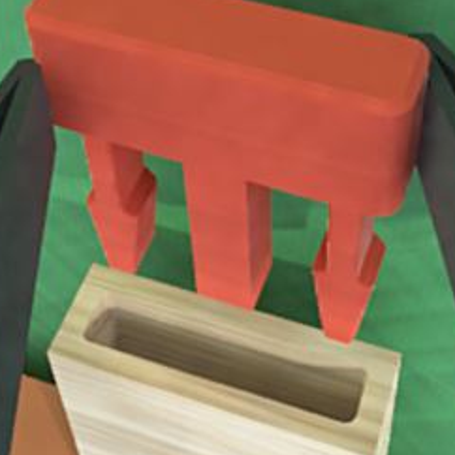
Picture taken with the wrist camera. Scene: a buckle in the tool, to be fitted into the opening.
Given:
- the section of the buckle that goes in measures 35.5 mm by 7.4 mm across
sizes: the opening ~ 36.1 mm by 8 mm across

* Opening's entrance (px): [221, 353]
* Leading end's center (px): [235, 280]
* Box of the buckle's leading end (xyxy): [108, 222, 368, 345]
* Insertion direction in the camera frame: [0.07, 0.70, 0.71]
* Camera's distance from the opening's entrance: 14.0 cm
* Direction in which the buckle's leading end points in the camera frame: [0.07, 0.70, 0.71]
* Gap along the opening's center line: 8 mm
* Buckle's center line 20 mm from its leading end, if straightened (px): [228, 182]
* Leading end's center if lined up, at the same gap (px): [219, 321]
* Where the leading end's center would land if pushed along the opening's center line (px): [237, 313]
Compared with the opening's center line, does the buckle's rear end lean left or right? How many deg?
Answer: 0°
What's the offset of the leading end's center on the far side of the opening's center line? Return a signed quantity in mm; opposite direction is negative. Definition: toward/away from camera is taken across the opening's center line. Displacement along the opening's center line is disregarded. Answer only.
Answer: +6
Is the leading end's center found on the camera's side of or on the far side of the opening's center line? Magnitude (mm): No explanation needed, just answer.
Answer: 6 mm to the far side
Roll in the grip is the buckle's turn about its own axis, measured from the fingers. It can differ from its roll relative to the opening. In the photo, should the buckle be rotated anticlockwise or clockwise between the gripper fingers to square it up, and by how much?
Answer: It should be rotated 24° anticlockwise between the fingers.
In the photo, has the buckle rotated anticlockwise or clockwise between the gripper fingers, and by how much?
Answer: It has rotated 24° clockwise between the fingers.
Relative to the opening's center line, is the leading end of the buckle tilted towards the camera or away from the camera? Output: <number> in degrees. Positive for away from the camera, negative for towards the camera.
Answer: 0
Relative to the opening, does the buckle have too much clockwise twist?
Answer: Yes.
